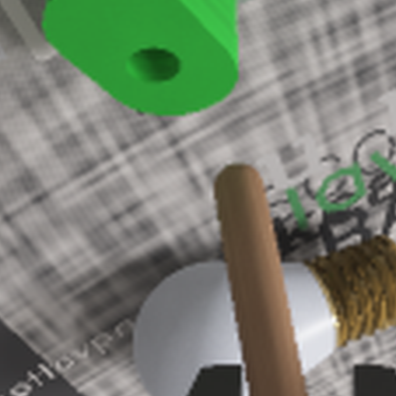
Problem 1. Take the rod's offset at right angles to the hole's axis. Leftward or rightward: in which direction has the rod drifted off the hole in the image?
Rightward

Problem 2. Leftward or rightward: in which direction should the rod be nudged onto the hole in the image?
Leftward

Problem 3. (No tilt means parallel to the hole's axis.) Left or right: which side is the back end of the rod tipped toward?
Right

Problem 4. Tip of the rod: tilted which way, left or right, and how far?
7.1° to the left

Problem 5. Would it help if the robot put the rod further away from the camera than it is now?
No

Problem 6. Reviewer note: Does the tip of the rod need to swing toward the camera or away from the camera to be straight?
The tip needs to swing 6.0° toward the camera.
